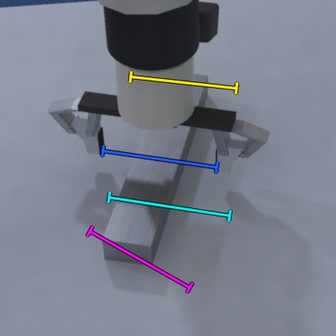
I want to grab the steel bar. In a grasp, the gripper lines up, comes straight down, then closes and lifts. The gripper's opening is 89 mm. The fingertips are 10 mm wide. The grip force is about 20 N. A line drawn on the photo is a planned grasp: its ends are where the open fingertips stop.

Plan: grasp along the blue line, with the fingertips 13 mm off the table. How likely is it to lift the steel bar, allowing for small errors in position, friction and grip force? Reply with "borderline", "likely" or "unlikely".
likely
